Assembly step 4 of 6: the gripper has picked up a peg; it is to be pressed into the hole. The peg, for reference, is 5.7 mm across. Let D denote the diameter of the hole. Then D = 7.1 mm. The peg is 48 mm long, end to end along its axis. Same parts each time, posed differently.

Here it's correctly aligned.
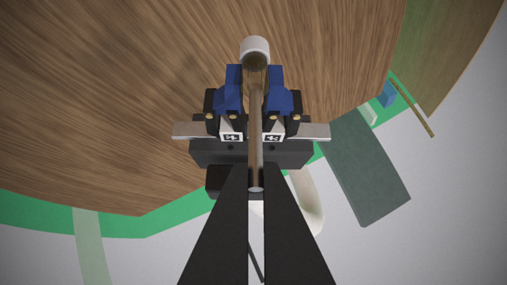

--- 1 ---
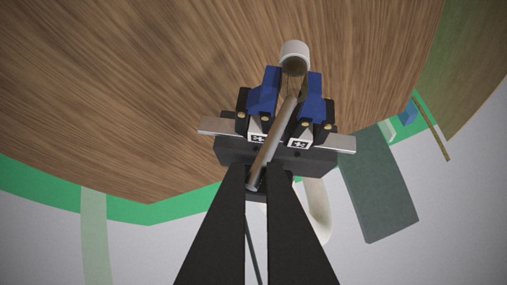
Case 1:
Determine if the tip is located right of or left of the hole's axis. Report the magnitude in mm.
Left, 1 mm
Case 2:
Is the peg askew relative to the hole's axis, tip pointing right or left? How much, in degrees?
Right, 16 degrees

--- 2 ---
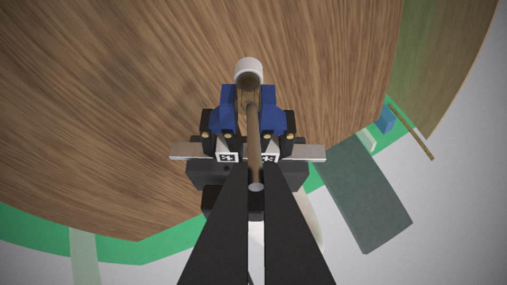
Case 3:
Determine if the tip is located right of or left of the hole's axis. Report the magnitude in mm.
Right, 2 mm
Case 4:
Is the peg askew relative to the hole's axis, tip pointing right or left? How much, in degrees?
Left, 2 degrees

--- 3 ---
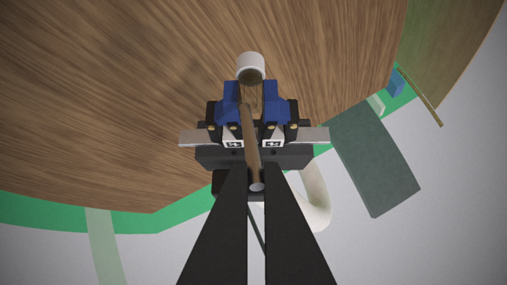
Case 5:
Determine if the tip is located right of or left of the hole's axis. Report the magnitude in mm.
Left, 3 mm
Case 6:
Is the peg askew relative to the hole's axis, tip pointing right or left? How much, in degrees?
Left, 6 degrees

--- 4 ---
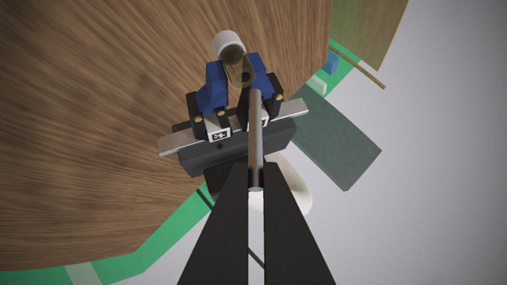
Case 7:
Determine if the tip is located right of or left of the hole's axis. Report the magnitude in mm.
Right, 2 mm
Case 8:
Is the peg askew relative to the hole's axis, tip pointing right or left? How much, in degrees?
Right, 19 degrees

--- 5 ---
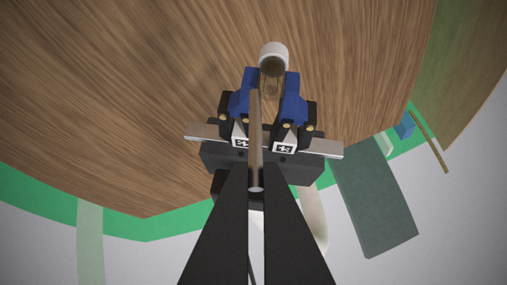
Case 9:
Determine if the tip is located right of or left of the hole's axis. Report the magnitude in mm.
Left, 7 mm
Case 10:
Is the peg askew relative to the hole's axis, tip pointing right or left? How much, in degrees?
Left, 8 degrees

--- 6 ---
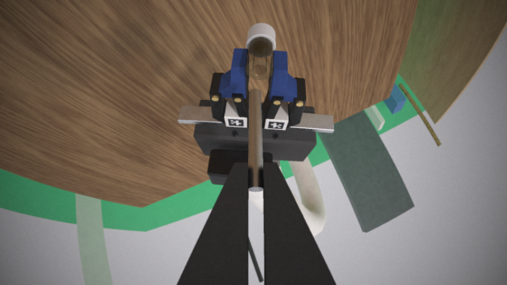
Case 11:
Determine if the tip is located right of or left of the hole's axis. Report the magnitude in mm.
Left, 1 mm
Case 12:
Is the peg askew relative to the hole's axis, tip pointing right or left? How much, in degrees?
Left, 3 degrees

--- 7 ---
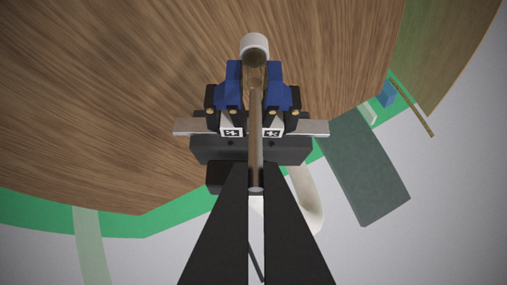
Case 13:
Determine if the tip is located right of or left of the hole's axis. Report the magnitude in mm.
0 mm
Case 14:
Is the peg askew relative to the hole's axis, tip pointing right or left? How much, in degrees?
0 degrees
